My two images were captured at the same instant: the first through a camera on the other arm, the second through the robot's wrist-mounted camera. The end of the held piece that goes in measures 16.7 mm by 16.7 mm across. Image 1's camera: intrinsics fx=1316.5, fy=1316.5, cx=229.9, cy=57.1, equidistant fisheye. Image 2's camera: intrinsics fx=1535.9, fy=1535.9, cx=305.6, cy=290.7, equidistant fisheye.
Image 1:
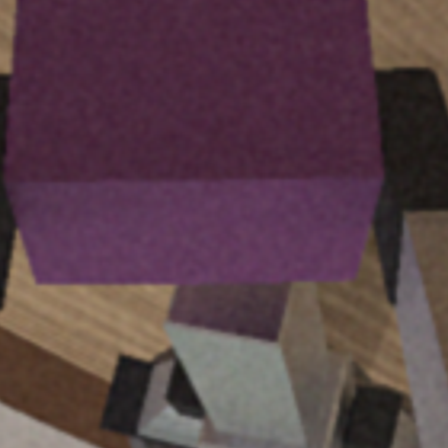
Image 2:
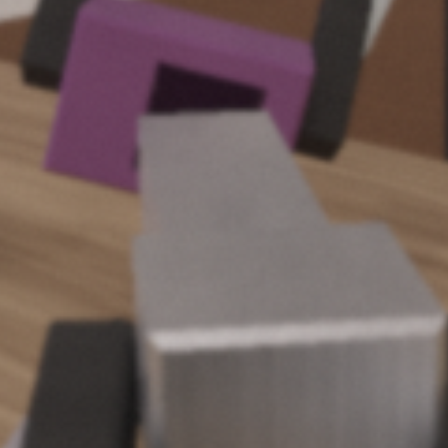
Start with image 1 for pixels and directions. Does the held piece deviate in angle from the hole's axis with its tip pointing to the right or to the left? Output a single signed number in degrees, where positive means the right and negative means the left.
-8
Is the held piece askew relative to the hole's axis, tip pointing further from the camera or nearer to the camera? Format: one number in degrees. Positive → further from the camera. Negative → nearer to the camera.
-1
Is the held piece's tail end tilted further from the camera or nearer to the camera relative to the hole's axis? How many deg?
further, 1°
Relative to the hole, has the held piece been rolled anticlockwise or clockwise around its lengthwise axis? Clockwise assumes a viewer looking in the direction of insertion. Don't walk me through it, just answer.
anticlockwise
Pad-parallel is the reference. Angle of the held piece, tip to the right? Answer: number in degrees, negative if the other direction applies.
-7
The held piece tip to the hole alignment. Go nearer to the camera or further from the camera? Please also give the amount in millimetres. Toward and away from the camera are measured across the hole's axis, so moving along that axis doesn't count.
further, 0.4 mm
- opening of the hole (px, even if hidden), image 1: [224, 183]
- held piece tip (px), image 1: [235, 280]
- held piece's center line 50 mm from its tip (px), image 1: [268, 383]
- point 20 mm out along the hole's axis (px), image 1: [222, 249]
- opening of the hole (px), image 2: [198, 129]
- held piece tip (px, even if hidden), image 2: [203, 174]
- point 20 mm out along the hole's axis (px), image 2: [191, 158]
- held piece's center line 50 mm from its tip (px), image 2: [247, 307]
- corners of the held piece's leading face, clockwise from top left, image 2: [142, 119], [261, 114], [262, 227], [146, 233]
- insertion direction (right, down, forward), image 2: [-0.02, -0.30, 0.95]
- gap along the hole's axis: 29.7 mm
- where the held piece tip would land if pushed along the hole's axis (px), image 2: [211, 129]
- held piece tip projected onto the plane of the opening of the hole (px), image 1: [240, 187]
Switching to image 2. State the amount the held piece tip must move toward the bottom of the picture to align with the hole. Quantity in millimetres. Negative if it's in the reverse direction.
0.0
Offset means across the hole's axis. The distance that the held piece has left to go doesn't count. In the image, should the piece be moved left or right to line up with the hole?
Left
